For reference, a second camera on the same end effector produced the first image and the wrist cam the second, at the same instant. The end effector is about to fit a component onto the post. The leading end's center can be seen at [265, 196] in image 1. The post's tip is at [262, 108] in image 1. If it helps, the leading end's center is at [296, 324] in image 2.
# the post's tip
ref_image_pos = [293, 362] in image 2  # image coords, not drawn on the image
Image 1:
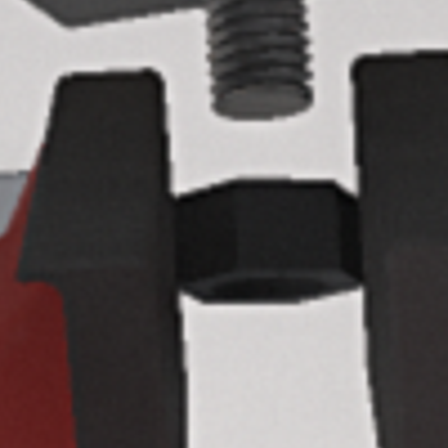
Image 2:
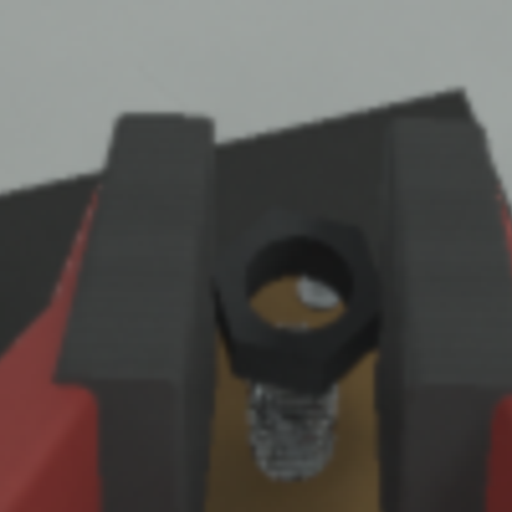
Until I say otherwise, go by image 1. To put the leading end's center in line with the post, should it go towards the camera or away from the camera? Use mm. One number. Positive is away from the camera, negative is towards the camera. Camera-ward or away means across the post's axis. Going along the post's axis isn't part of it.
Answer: -0.1
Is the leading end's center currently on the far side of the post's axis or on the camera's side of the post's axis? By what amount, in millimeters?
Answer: 0.1 mm to the far side
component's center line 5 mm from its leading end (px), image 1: [268, 263]
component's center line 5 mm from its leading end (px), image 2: [297, 293]
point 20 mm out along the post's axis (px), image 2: [295, 242]
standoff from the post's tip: 6.7 mm
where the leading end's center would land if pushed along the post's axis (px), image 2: [295, 361]
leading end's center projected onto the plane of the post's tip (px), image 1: [260, 108]
